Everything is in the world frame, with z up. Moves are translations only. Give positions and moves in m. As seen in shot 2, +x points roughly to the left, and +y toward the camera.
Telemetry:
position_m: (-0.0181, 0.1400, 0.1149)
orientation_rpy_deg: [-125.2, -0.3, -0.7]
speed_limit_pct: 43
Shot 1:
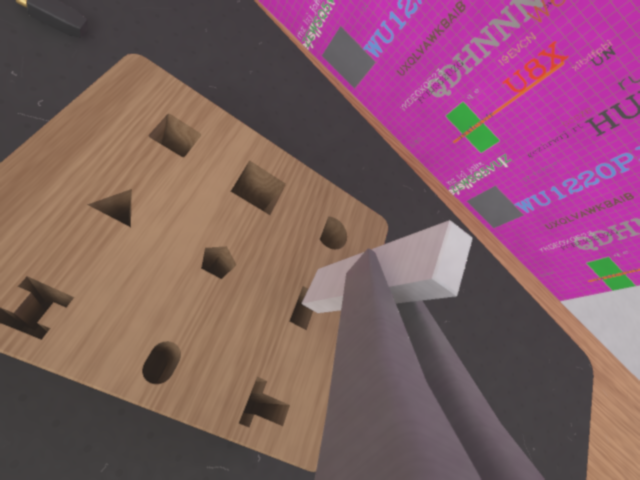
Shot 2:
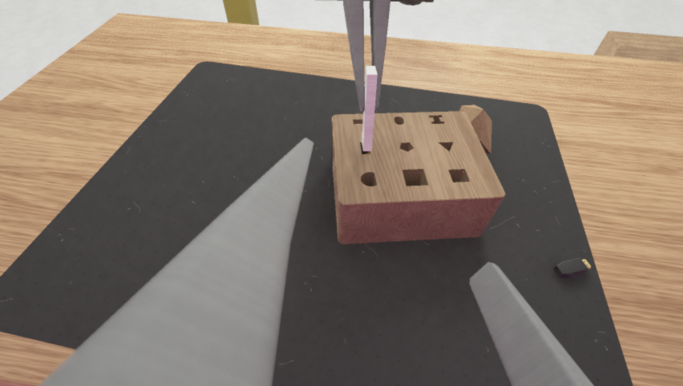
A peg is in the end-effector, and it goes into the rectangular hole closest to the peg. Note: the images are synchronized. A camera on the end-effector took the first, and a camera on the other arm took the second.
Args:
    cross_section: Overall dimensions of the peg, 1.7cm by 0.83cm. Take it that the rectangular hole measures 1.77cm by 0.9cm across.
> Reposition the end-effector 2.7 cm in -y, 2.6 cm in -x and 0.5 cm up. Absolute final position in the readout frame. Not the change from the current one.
(-0.0441, 0.1130, 0.1199)
